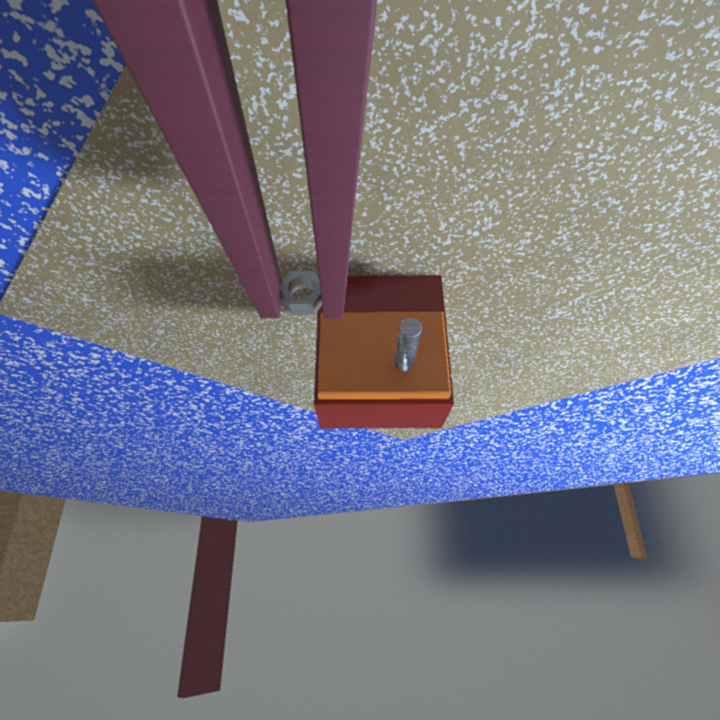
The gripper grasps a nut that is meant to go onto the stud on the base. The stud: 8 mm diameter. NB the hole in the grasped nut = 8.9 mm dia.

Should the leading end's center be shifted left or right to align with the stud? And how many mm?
36 mm right
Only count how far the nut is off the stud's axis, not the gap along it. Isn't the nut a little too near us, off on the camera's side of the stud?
No
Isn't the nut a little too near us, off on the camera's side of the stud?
No
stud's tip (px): (410,326)
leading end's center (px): (304,299)
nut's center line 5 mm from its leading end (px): (302,290)
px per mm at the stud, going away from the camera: 2.5
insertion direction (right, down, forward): [0.01, 0.42, 0.91]
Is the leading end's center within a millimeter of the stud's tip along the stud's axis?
no
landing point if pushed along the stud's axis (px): (307,313)
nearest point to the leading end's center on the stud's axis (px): (413,312)
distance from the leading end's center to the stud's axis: 37 mm
